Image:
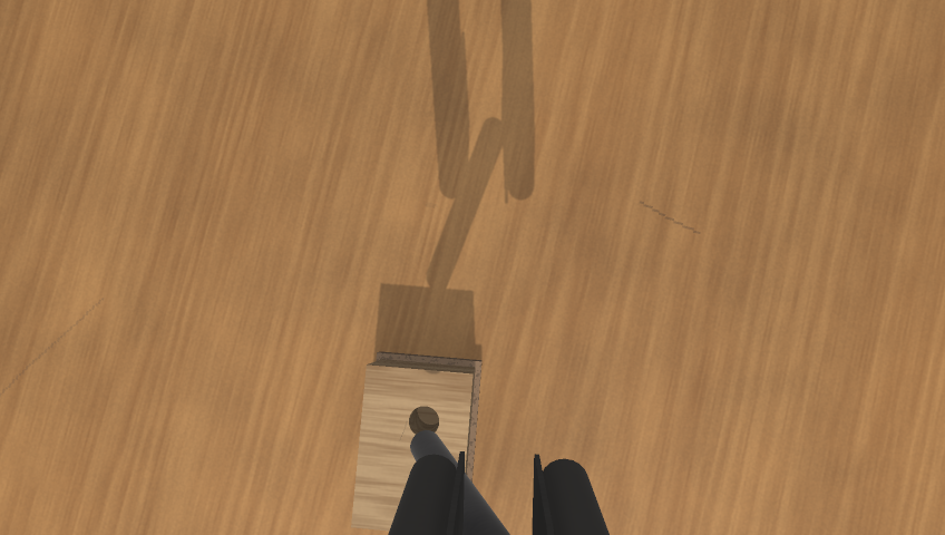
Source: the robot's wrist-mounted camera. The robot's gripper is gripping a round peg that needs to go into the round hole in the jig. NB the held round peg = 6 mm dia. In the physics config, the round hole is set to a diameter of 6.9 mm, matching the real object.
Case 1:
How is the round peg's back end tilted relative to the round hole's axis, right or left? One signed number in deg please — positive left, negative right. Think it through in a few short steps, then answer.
Leading end at x=425, y=444
30 mm back along its center line: x=460, y=500
If it were straight, that would be at x=404, y=483
The difference has a component of 55.1 px right
At about 6.73 px/mm, that's 55.1 / 6.73 = 8.2 mm
Its back end leans asin(8.2 / 30) = 16° that way, so its leading end points left
Answer: -16
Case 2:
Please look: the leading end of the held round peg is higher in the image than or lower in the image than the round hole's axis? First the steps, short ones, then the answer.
Leading end at x=425, y=444, round hole at x=424, y=421
Gap along the axis ≈ 19.9 mm
Pushed straight in, it lands at x=434, y=427
Its miss has a component of 6.1 px down in the image
Scale that way ≈ 4.55 px/mm
Offset = 6.1 / 4.55 = 1.3 mm
Answer: lower
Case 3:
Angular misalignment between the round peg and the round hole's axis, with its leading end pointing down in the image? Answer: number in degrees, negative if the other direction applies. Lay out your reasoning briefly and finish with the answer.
Leading end at x=425, y=444
30 mm back along its center line: x=460, y=500
If it were straight, that would be at x=404, y=483
The difference has a component of 19.0 px down in the image
At about 6.9 px/mm, that's 19.0 / 6.9 = 2.8 mm
Its back end leans asin(2.8 / 30) = 5° that way, so its leading end points up in the image
Answer: -5
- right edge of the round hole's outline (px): x=439, y=421
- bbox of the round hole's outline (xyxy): [408, 406, 439, 437]
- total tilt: 17°
